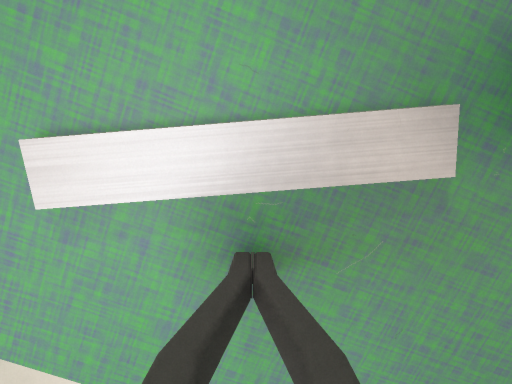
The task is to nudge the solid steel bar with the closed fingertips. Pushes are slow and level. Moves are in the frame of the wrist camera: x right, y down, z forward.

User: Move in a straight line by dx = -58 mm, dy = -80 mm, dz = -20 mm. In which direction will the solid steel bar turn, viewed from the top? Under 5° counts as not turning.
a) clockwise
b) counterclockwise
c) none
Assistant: a
